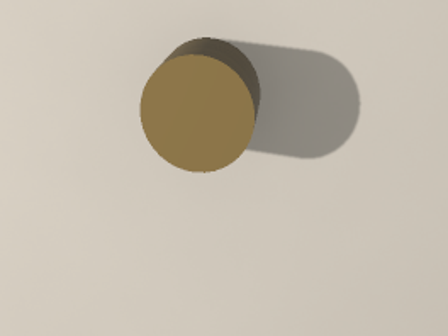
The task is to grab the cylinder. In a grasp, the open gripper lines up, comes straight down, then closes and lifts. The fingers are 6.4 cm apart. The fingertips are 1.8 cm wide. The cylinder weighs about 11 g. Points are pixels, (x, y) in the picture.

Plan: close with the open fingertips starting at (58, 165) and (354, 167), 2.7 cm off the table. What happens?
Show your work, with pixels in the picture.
Way in: clear.
Between the pads: nothing. They close 0.2 cm short of it.
Answer: The fingers miss it, and close on air.
